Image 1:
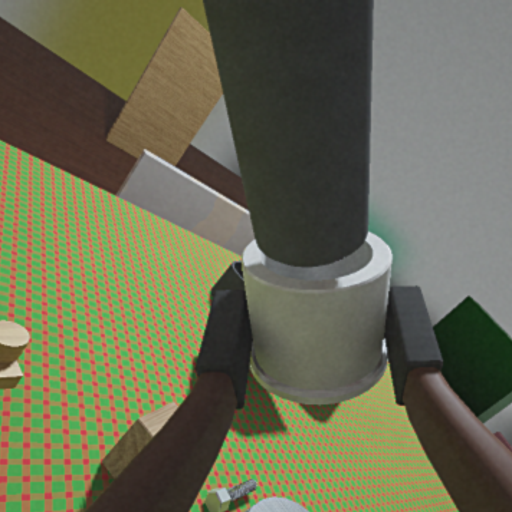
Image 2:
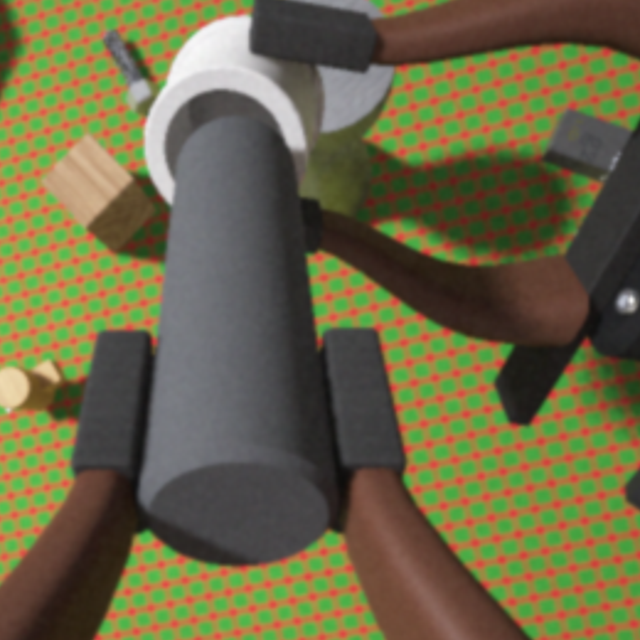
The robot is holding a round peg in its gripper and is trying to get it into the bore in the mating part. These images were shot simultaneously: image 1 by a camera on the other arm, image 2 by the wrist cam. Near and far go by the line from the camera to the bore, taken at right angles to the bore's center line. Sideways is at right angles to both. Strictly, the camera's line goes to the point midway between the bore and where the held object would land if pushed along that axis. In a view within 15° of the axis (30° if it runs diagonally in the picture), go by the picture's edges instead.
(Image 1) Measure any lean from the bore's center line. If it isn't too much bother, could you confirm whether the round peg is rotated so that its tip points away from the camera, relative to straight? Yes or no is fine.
Yes

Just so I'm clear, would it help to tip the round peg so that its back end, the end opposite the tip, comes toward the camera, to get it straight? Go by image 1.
No

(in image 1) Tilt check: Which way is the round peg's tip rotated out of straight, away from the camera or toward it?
The tip is rotated 9° away from the camera.

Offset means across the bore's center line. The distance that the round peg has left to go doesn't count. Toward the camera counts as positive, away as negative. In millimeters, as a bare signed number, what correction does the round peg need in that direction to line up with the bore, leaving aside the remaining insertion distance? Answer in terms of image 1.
-3

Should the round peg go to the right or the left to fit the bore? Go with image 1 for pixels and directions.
It should go to the right.

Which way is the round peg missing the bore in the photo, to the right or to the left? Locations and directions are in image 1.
It's missing it to the left.

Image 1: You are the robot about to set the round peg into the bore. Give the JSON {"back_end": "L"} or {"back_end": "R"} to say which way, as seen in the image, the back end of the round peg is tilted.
{"back_end": "L"}
